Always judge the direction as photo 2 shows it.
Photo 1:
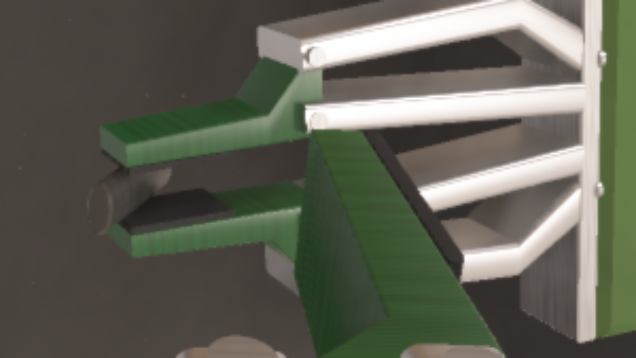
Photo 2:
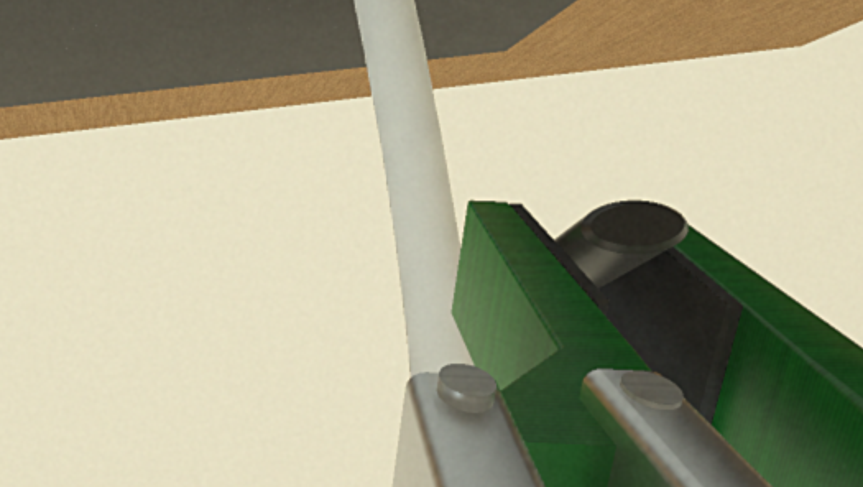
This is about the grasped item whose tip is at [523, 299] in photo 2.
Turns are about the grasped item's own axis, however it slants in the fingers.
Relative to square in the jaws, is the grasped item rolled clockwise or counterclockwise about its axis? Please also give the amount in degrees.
counterclockwise, 8°

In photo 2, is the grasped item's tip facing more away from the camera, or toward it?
away

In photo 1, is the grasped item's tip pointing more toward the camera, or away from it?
toward
